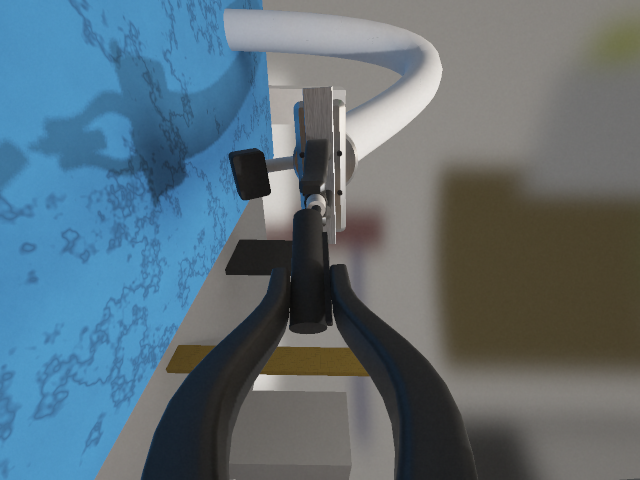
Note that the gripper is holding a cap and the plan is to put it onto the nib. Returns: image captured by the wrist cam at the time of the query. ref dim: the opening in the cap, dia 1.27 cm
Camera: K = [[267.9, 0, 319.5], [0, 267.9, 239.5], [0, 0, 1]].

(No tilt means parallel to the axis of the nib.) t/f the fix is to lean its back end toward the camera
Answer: true

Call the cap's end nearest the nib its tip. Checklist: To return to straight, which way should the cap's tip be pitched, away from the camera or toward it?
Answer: The tip should be pitched 29° away from the camera.

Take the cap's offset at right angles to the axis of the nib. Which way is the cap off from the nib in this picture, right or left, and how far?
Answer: Left, 4.6 mm

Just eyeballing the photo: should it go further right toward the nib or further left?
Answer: It should go further right.

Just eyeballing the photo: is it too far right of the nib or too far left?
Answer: It's too far left.
